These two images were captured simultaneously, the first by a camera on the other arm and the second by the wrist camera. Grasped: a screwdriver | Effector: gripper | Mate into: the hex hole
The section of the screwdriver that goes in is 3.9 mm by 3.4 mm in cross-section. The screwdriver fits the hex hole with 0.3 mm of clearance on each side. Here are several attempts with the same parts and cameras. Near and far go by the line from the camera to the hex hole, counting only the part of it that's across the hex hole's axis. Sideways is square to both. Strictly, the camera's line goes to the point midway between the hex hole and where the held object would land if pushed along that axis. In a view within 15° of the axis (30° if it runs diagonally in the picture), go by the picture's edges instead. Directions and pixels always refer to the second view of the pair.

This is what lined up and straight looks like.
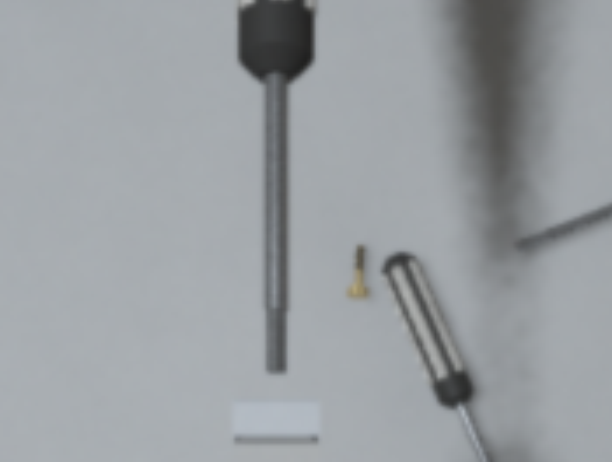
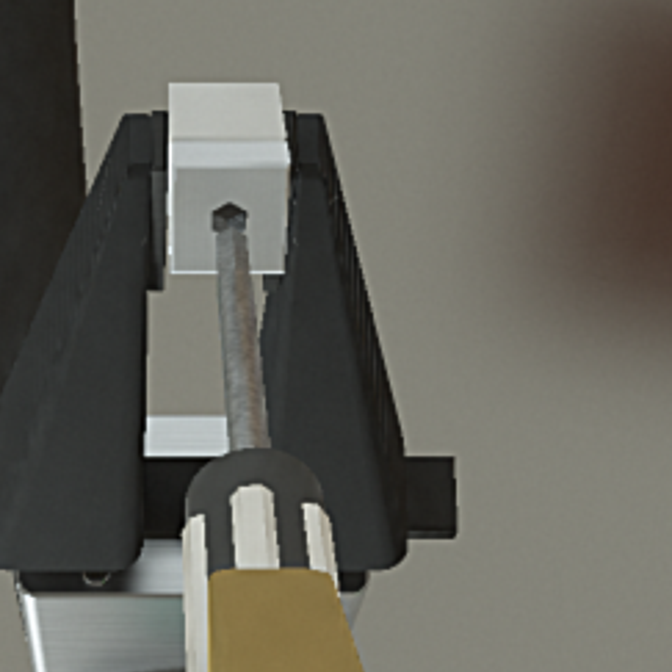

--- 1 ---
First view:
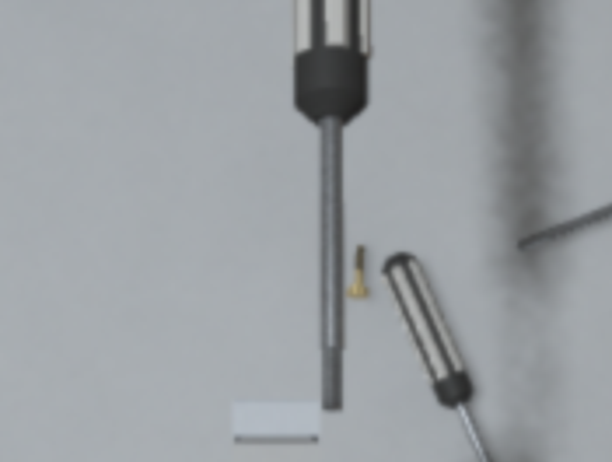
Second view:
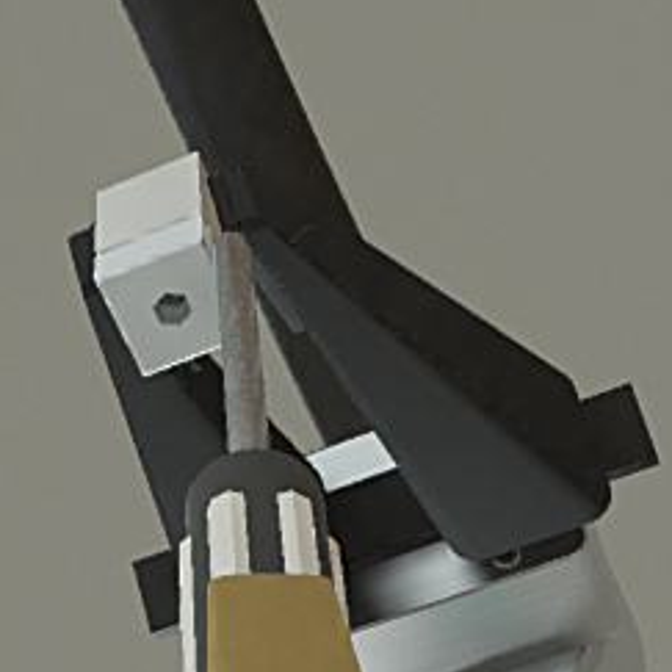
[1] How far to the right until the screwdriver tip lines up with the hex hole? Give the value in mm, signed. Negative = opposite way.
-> -7.0
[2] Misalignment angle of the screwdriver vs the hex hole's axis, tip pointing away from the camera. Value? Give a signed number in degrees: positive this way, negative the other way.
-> 0
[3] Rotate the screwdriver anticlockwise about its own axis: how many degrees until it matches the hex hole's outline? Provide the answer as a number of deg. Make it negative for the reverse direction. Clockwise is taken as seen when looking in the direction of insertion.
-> 1
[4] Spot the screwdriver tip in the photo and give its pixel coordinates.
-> [232, 245]
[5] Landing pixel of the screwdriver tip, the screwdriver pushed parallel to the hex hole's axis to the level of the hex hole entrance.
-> [232, 244]

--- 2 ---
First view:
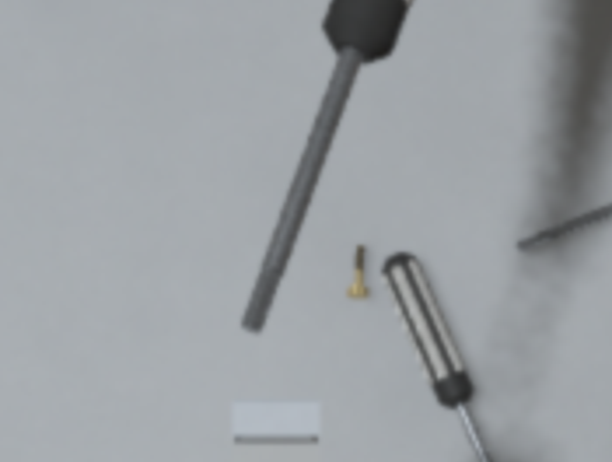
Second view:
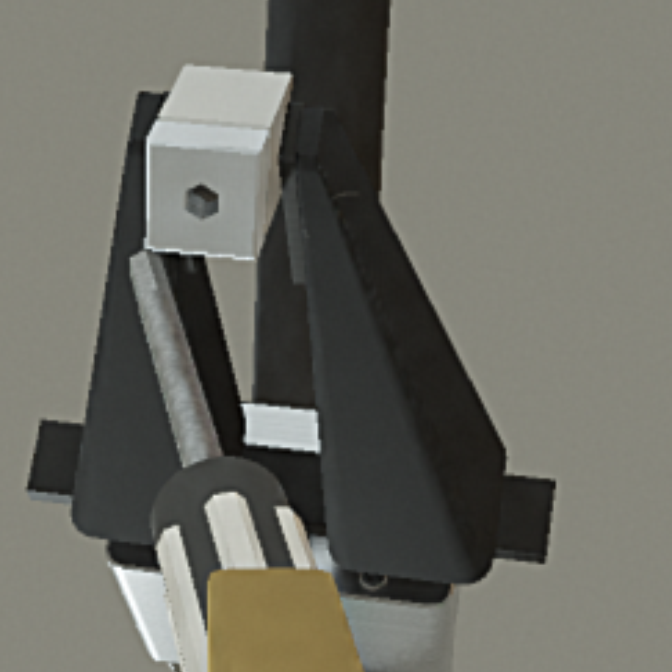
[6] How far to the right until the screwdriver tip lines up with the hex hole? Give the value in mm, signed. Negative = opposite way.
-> 2.9
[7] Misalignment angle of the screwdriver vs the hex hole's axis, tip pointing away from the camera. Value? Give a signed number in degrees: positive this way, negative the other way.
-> 9
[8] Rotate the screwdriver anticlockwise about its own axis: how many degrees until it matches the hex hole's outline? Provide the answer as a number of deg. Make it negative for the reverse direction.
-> 0
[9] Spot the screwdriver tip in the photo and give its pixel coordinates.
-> [144, 264]
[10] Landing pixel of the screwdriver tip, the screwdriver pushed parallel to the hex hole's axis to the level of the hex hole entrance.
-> [166, 218]

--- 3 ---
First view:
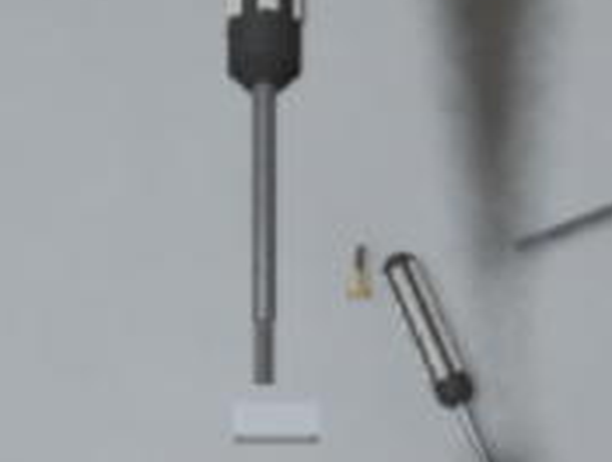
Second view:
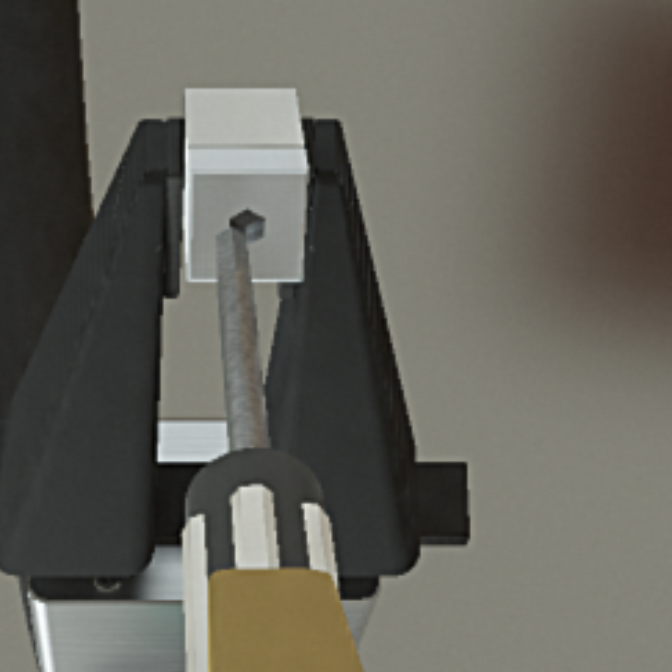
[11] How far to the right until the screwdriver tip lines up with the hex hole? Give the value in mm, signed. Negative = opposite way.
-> 1.9
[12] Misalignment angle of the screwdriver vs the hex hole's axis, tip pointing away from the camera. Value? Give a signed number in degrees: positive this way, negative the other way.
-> 0
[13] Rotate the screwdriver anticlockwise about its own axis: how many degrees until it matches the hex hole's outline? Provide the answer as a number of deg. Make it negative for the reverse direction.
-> 0
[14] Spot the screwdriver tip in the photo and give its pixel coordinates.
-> [231, 242]
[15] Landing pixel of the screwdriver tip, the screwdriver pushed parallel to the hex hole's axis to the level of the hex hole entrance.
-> [229, 227]

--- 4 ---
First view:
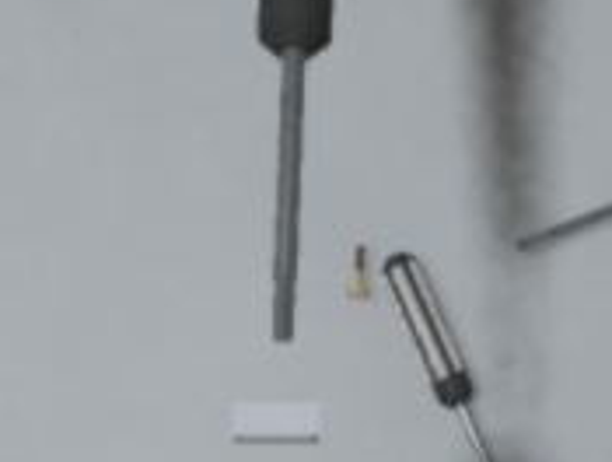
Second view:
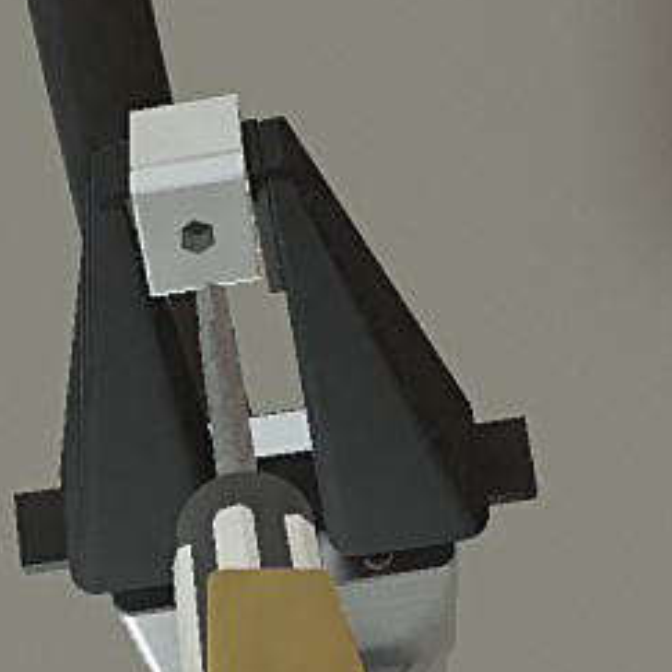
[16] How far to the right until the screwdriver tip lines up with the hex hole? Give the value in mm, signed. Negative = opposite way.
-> -1.2
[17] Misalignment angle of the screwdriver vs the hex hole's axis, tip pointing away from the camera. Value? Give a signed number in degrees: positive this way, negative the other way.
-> 4
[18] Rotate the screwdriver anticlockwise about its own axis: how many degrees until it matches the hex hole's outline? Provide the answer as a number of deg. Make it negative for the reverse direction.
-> 0
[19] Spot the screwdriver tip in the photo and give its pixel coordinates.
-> [211, 296]
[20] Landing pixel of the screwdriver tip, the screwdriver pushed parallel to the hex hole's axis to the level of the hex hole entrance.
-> [208, 255]

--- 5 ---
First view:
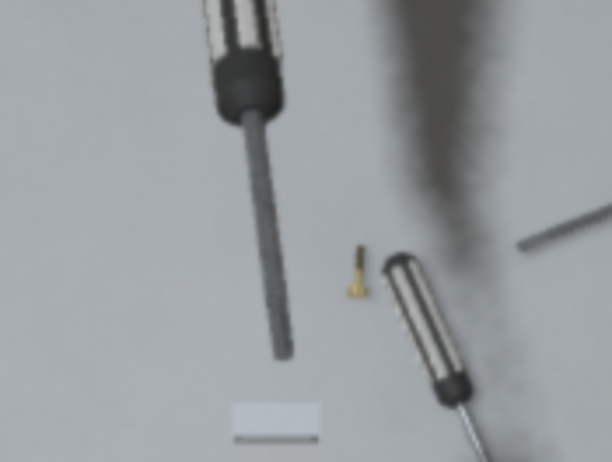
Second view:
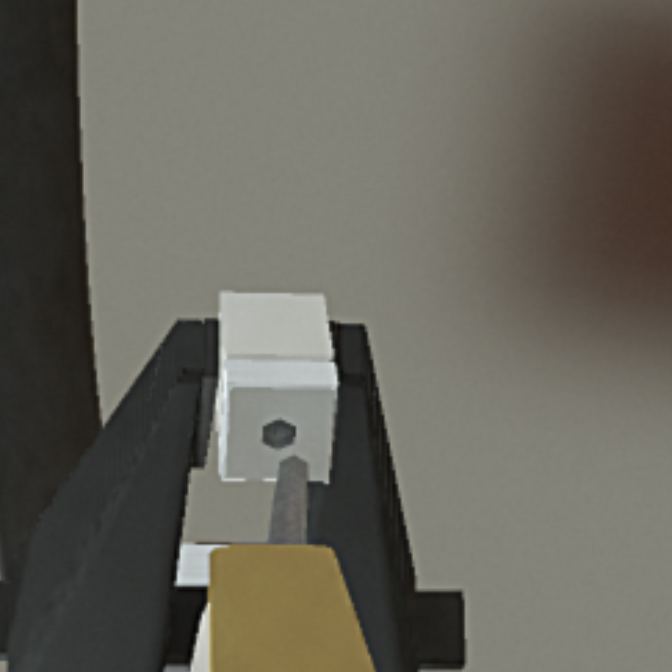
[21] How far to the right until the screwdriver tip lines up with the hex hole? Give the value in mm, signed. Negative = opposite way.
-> -1.3
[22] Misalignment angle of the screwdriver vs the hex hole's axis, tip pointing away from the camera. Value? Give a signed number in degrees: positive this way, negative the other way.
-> 19
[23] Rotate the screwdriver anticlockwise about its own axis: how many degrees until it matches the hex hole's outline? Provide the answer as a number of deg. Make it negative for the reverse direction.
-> -2
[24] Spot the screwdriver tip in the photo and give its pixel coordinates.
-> [293, 470]
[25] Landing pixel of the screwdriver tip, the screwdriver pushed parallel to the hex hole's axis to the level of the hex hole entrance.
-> [289, 433]
